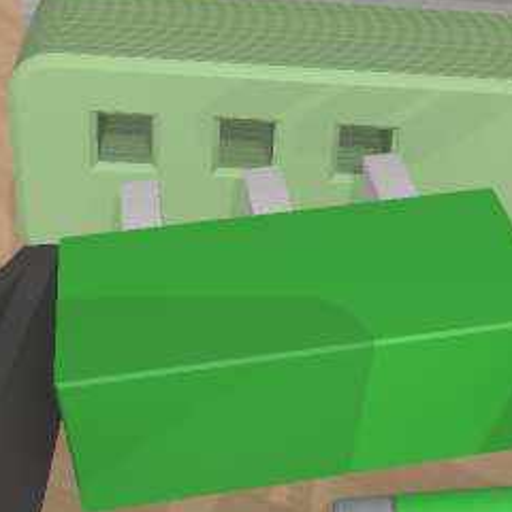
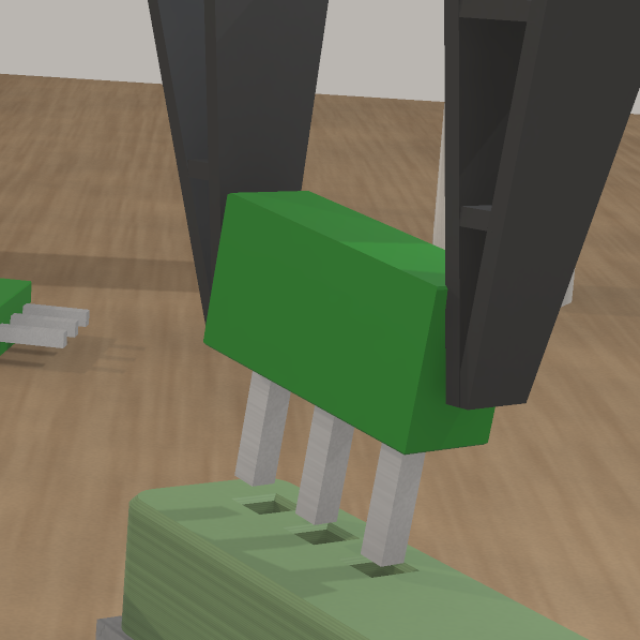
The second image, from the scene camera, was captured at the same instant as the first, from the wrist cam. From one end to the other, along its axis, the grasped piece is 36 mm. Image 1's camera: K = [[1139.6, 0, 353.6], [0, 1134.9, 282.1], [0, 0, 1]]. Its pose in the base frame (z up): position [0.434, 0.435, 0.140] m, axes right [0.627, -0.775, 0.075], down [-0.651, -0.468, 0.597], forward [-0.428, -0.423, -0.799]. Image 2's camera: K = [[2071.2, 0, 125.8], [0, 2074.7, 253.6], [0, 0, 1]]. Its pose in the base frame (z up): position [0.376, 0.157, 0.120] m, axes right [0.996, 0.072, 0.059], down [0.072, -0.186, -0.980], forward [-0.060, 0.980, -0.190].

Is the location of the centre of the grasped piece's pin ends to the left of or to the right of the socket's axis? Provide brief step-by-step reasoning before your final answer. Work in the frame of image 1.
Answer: Leading end at (262, 183), socket at (246, 149)
Gap along the axis ≈ 2.8 mm
Pushed straight in, it lands at (262, 168)
Its miss has a component of 15.9 px to the right
Scale that way ≈ 9.95 px/mm
Offset = 15.9 / 9.95 = 1.6 mm
=> right

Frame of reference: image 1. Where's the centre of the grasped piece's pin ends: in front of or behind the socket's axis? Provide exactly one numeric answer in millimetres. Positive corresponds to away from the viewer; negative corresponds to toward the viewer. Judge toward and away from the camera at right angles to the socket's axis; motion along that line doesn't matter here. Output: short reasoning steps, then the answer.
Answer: Image 1: leading end at (262, 183), socket at (246, 149)
Image 2: leading end at (315, 517), socket at (321, 532)
Let g be the gap along the axis, d the offset away from image 1's camera, and s the offset to the right in image 1
s ≈ 1.6 mm
In image 1 it looks 3.3 mm out along the axis: 0.5 g + 0.87 d - 0.01 s = 3.3
In image 2 it looks 1.8 mm out along the axis: 0.95 g - 0.2 d - 0.24 s = 1.8
Solving: g = 2.8 mm, d = 2.2 mm
=> 2.2

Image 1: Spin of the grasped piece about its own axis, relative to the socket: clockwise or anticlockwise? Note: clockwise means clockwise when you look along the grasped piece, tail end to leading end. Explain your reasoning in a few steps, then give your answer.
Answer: Across its leading end, its midline runs from (122, 198) to (398, 167)
Matched to the socket, that would run from (121, 184) to (397, 181)
So it's rolled about 7° anticlockwise
=> anticlockwise

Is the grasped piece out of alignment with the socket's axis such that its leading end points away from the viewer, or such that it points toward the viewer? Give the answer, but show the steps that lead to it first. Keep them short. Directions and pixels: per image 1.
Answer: If it were straight, the grasped piece would be seen about 32° from end-on
It's seen about 30° from end-on
Its tail end leans 32 - 30 = 2° toward the viewer, so its leading end points away from the viewer
=> away

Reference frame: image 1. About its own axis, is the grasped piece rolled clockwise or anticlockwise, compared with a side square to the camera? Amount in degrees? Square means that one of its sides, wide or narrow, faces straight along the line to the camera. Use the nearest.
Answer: clockwise, 8 deg

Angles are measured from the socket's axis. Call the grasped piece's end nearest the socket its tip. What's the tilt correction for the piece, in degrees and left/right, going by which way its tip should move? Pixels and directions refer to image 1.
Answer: 6° right

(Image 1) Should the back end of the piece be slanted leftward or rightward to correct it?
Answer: It should be slanted leftward.
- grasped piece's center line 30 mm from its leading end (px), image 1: (310, 371)
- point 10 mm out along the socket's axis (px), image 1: (246, 203)
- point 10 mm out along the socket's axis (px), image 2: (327, 454)
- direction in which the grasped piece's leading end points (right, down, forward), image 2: [-0.15, 0.95, 0.26]
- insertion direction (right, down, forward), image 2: [-0.06, 0.98, 0.19]
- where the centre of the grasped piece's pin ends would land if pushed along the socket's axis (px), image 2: (314, 539)

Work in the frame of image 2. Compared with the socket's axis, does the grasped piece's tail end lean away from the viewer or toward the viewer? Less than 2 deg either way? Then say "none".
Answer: toward

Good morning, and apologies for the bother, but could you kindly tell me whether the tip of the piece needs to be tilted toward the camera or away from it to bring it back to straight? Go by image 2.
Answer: Toward
